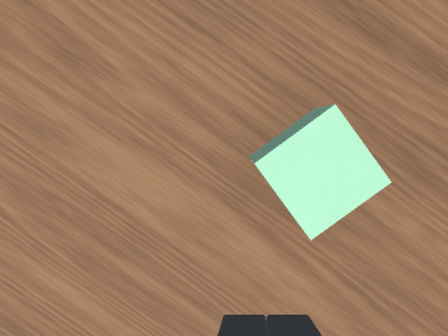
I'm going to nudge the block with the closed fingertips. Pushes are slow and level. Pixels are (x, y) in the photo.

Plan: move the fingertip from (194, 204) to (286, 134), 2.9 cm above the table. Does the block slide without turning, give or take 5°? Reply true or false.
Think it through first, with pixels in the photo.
In the photo, it goes mostly right.
The center of mass is at (313, 168).
The push's line passes above the center of mass.
Pushing right, above the center of mass, turns it clockwise.
Answer: false
